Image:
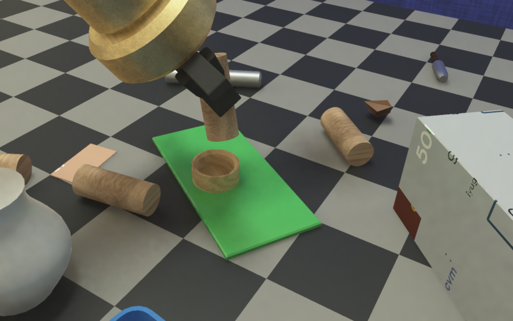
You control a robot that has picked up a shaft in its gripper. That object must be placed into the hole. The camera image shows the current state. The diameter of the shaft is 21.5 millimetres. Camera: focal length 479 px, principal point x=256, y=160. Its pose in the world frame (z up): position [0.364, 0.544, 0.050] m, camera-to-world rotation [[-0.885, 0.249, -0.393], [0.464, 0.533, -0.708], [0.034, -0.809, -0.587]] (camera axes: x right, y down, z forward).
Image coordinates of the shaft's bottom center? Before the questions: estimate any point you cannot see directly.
x=223, y=136
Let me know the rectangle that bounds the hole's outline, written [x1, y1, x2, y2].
[196, 151, 234, 174]
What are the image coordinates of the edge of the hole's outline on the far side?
x=215, y=151
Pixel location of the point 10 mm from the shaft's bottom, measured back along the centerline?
x=220, y=121
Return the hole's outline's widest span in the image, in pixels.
38 px
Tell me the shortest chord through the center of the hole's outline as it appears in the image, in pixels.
22 px
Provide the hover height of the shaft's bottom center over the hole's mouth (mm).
21.7 mm
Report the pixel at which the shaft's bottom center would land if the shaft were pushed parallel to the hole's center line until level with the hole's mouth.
x=223, y=162
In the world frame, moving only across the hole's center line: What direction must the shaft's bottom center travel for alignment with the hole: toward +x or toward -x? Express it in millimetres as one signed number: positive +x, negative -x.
4.9
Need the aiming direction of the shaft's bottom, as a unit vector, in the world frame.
[-0.03, 0.30, -0.95]
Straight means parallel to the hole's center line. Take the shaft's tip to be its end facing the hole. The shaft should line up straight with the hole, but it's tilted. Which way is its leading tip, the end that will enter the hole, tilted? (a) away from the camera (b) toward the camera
b
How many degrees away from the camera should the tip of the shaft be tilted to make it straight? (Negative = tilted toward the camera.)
16°
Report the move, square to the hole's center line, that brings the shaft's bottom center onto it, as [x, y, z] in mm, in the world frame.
[4.9, -1.8, 0.0]
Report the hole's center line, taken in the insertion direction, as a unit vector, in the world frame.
[0.00, 0.00, -1.00]
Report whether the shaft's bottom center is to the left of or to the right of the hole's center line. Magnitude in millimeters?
right, 5.2 mm
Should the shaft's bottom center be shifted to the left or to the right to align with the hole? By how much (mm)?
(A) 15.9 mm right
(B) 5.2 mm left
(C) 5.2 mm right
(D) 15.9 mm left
B
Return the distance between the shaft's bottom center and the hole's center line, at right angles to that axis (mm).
5.2 mm
